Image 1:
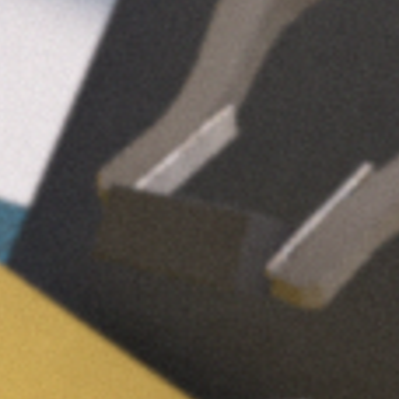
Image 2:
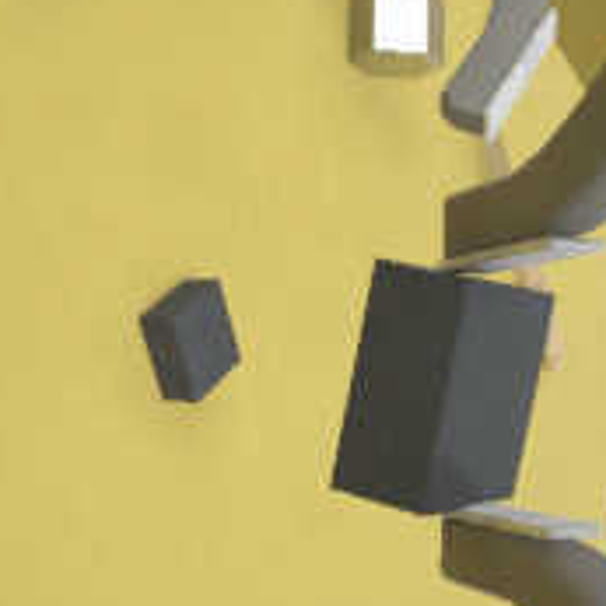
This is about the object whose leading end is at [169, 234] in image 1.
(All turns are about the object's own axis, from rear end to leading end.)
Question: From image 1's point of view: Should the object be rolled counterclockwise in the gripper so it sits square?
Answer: No
